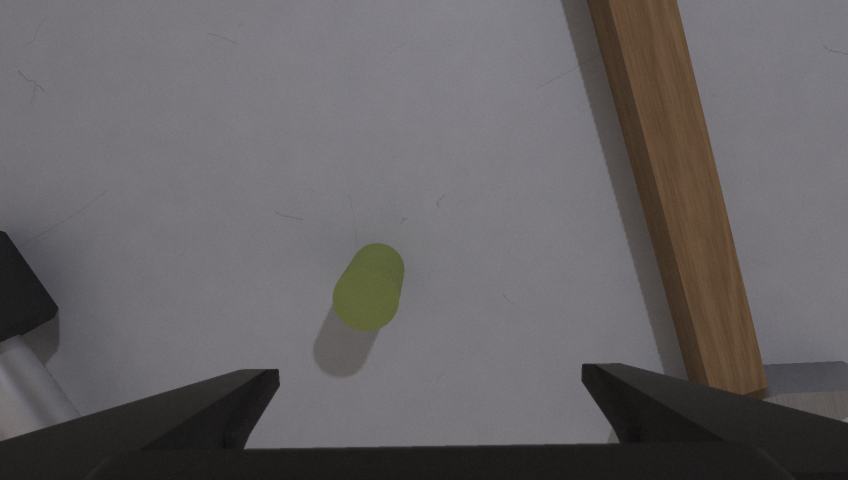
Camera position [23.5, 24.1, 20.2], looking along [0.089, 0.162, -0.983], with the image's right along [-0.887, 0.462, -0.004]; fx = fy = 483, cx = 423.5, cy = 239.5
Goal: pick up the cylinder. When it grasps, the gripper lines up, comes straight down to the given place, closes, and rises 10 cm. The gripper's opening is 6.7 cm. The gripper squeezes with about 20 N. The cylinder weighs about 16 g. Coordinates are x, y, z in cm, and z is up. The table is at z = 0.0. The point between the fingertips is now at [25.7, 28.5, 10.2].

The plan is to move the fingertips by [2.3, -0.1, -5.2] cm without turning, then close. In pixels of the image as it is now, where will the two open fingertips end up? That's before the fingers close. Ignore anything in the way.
[264, 333] and [466, 329]

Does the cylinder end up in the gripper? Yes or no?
No

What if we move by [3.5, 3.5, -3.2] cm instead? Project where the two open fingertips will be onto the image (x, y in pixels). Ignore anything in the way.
[271, 472] and [490, 469]
